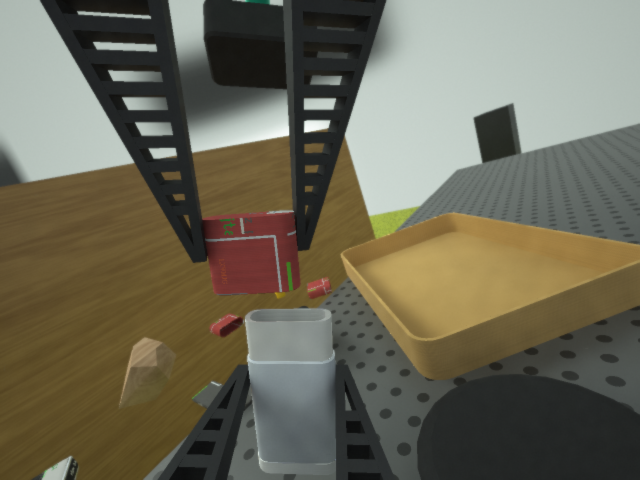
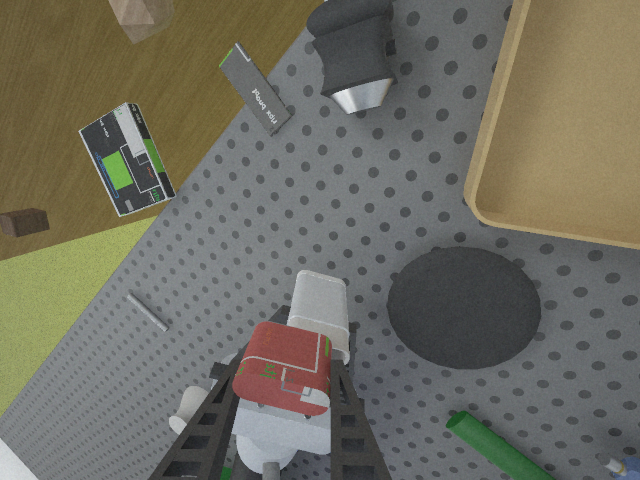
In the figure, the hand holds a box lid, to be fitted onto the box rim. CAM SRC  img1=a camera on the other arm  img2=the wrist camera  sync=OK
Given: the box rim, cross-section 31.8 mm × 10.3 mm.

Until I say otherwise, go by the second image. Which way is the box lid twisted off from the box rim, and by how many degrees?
Counterclockwise, 2°
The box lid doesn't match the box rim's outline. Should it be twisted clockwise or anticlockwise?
clockwise
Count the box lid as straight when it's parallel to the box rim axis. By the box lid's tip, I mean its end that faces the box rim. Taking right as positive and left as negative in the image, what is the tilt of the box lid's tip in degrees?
2°
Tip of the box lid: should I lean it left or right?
Left.
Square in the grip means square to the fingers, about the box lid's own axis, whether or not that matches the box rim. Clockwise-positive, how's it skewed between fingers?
+16°
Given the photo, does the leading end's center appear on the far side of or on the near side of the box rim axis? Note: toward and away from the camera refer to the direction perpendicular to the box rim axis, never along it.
Near side
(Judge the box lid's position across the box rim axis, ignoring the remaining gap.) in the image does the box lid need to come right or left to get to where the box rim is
right
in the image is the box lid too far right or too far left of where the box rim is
too far left
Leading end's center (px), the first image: [257, 287]
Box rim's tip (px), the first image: [288, 315]
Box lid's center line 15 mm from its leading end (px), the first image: [252, 251]
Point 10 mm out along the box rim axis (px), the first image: [286, 289]
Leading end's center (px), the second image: [293, 338]
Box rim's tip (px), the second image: [316, 352]
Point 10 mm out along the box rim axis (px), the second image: [315, 368]
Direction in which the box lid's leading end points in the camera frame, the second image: [0.08, -0.38, 0.92]
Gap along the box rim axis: 6.9 mm
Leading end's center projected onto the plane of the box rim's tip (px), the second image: [294, 328]
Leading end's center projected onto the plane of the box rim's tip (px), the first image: [259, 303]
